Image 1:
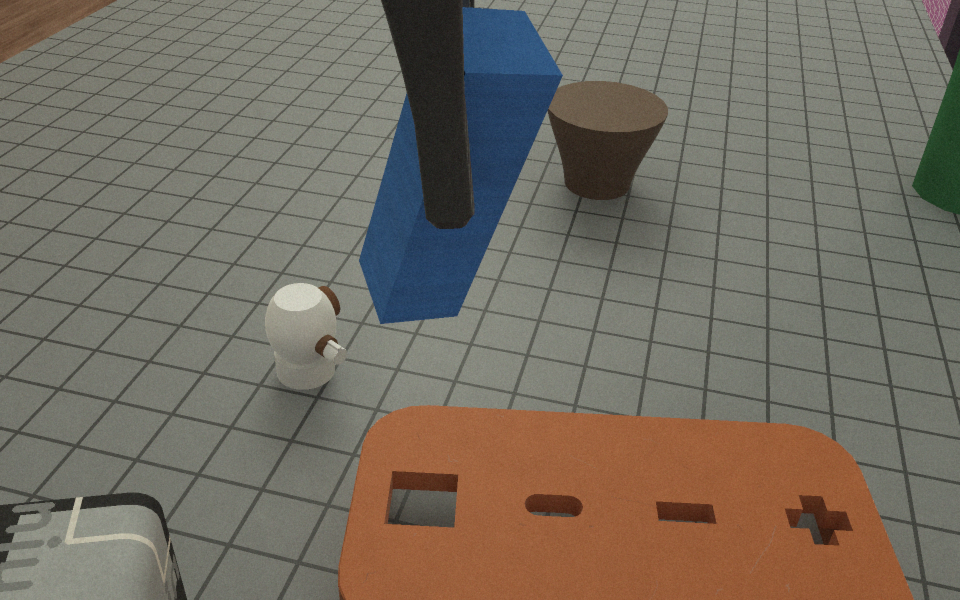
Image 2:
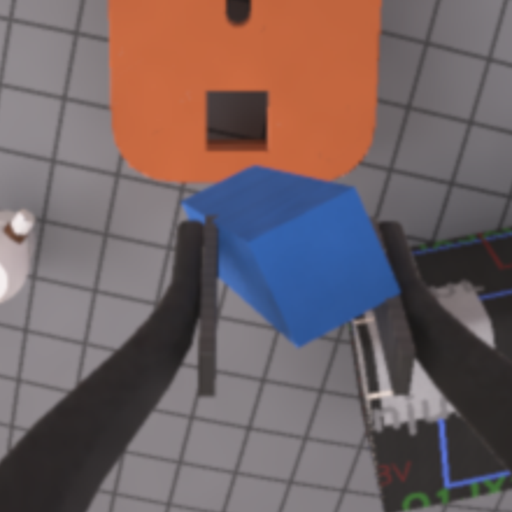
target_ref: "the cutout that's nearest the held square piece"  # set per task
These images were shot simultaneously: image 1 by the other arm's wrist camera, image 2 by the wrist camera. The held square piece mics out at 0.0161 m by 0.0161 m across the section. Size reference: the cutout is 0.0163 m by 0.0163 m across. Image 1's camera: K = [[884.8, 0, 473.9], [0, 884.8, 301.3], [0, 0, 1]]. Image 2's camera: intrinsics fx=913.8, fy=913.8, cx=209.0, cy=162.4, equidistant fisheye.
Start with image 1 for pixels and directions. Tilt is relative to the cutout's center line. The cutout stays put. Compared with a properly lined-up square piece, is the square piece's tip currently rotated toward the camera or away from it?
The tip is rotated 13° away from the camera.

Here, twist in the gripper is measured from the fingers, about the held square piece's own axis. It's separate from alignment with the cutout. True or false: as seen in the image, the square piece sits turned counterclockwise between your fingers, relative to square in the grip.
True

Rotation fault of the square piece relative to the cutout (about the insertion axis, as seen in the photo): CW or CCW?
CCW

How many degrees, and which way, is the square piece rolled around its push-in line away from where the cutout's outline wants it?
24° counterclockwise.

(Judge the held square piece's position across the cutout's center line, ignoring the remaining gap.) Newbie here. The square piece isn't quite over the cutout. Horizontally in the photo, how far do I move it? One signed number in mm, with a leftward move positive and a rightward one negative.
-2.6 mm

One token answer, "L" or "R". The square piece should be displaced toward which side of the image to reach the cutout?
R

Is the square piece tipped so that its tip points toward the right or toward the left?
Its tip points toward the left.

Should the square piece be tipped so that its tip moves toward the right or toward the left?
Its tip should move toward the right.

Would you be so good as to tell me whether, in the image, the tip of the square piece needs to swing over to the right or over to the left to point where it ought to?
It needs to swing 14° over to the right.

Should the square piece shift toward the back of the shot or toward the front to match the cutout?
Toward the front

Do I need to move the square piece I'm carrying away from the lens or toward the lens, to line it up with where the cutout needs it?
I need to move it toward the lens.

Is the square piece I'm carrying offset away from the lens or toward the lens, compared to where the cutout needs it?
It's offset away from the lens.
